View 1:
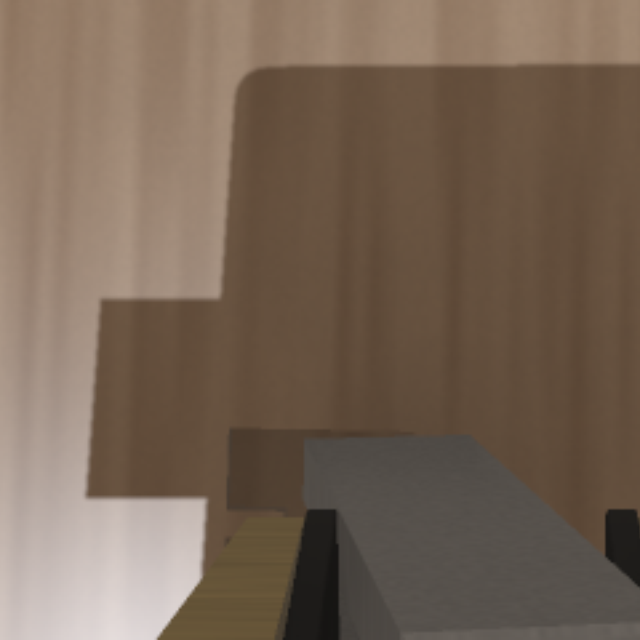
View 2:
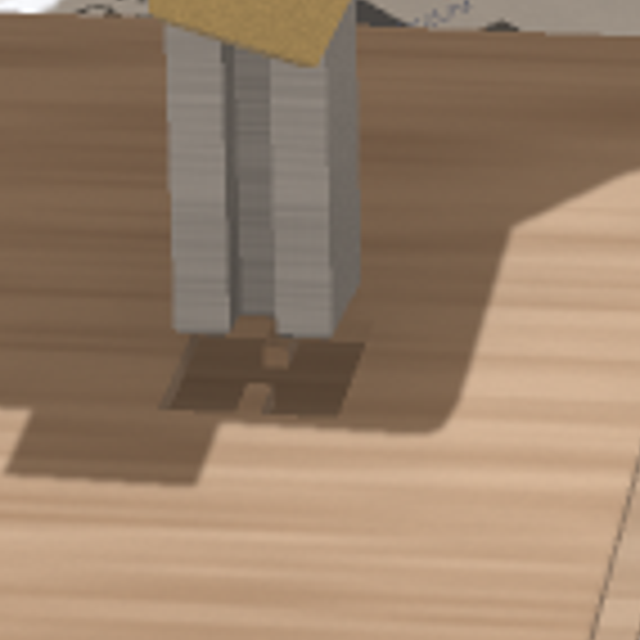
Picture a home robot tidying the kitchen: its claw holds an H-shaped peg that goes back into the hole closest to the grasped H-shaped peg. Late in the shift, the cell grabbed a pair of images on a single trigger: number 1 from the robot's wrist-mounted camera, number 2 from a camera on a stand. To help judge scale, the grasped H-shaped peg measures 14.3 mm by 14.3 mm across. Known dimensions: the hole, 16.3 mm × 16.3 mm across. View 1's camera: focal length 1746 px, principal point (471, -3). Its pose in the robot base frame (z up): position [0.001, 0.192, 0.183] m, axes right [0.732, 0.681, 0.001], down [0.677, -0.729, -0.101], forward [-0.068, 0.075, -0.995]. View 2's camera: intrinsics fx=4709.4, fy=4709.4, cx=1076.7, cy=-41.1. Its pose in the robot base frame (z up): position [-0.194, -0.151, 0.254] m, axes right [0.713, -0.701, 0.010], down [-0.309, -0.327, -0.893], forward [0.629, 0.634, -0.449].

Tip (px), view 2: (269, 310)
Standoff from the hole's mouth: 2 mm
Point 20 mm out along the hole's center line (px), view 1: (296, 578)
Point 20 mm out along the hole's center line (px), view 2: (252, 174)
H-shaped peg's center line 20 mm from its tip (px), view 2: (264, 104)
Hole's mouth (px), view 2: (267, 365)
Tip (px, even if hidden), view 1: (386, 520)
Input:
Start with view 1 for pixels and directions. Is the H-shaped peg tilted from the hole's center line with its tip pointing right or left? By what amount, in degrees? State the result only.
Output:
Left, 9.8 degrees
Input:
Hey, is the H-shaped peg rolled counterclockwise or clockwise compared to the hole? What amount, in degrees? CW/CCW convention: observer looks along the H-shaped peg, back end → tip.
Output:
Counterclockwise, 1.1 degrees
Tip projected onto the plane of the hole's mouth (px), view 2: (271, 331)
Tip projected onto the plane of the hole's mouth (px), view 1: (387, 515)
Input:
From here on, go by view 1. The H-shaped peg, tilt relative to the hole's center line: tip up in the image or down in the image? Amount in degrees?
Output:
Up, 0.4 degrees
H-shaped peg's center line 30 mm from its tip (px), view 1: (439, 608)
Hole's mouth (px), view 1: (319, 525)
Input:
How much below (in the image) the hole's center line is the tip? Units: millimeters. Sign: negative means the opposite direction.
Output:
-1
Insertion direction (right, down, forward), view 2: [-0.01, 0.89, 0.45]
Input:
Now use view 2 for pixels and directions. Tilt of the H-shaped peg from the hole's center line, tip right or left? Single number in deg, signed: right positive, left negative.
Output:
-2.7
